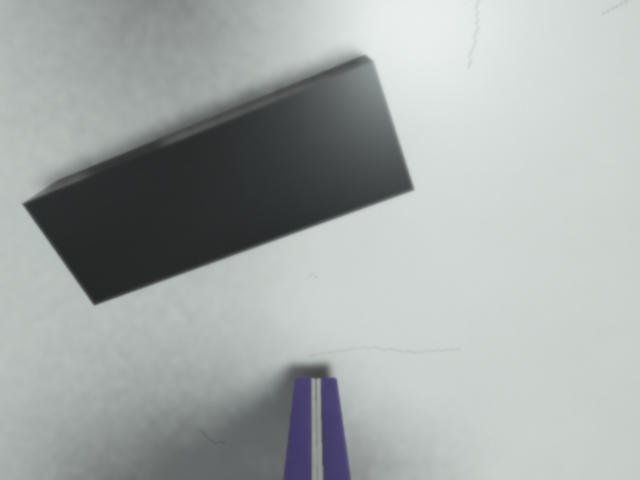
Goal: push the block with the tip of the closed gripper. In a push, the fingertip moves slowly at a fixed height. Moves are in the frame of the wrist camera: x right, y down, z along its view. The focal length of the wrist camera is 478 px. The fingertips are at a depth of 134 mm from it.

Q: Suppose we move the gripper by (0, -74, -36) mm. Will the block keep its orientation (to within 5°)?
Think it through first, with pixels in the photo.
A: The push goes from (316, 400) to (312, 97).
In the photo, it goes mostly up.
The center of mass is at (224, 184). Projected to the push's height, it's at (226, 180).
The push's line passes right of the center of mass.
Pushing up, right of the center of mass, turns it counterclockwise.
Answer: No.
